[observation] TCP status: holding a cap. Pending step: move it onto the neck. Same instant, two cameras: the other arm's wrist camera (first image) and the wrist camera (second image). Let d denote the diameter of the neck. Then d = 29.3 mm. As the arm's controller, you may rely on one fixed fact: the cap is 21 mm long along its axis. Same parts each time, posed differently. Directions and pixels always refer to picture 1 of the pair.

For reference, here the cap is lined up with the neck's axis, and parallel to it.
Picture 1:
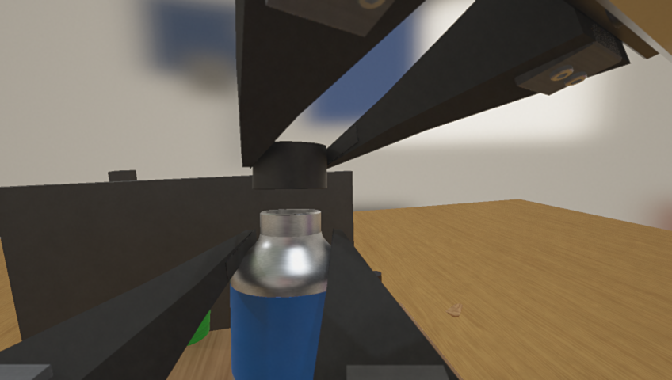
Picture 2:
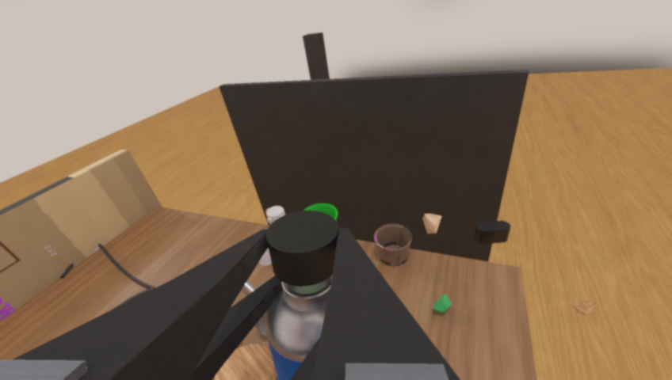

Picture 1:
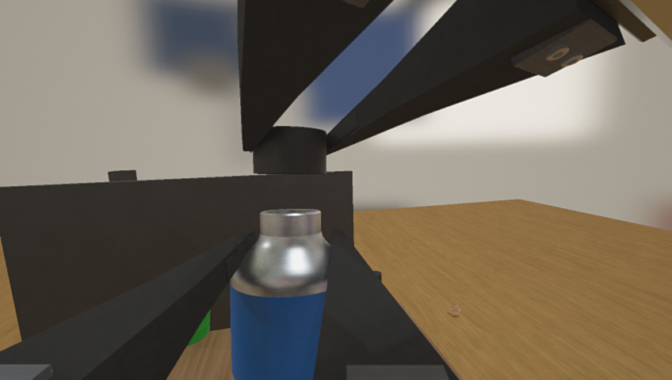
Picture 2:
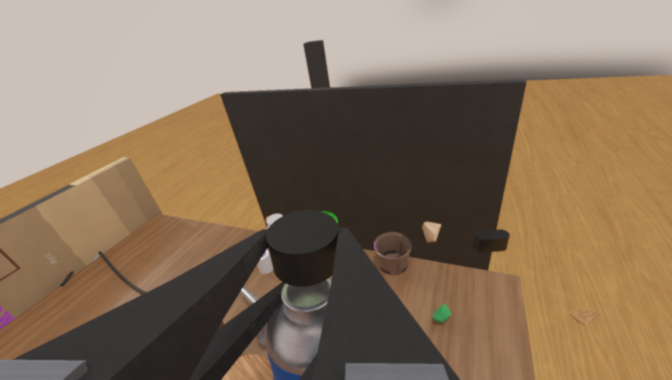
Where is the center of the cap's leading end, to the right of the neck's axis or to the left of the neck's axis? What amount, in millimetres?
0 mm

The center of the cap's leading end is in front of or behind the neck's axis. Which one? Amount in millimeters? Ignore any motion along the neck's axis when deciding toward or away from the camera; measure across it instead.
Behind, 2 mm

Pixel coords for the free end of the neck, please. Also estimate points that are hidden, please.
(290, 211)

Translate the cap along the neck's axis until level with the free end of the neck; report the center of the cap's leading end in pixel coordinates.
(291, 210)
